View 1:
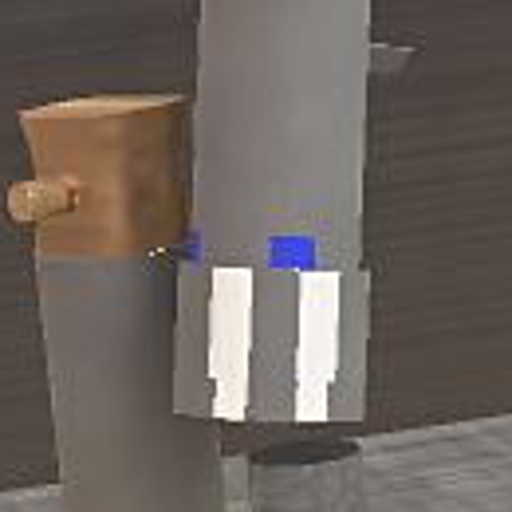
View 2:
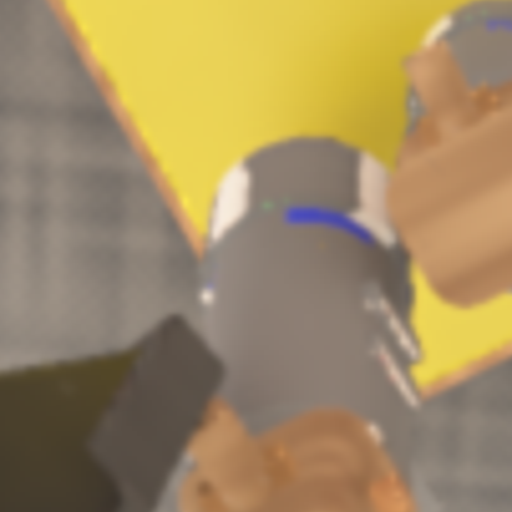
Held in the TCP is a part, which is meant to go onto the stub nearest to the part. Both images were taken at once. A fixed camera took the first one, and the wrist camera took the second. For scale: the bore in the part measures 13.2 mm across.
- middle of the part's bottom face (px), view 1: (267, 416)
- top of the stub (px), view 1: (303, 452)
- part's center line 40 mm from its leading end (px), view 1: (282, 55)
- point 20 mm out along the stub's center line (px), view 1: (284, 274)
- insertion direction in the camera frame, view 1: [0.11, 0.99, 0.12]
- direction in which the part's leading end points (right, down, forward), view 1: [-0.04, 1.00, -0.01]
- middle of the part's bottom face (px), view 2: (309, 231)
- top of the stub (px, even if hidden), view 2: (283, 247)
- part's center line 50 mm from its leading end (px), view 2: (300, 463)
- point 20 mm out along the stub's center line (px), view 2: (261, 292)
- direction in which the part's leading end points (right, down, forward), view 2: [-0.06, -0.51, 0.86]
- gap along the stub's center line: 4.0 mm
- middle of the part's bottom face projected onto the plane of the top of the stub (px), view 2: (313, 223)
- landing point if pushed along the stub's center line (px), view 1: (271, 451)

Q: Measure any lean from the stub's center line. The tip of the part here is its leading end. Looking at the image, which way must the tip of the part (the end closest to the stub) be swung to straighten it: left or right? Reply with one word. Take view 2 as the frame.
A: right

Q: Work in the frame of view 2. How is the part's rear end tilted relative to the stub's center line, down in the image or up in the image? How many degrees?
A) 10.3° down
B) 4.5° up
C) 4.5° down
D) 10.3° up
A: A

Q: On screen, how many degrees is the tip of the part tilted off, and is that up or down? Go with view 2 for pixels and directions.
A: 10.3°, up

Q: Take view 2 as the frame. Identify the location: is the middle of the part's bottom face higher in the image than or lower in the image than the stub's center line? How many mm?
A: higher, 2.6 mm

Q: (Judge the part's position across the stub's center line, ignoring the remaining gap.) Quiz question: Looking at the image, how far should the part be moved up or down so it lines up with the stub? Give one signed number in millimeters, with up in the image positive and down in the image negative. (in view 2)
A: -2.6 mm
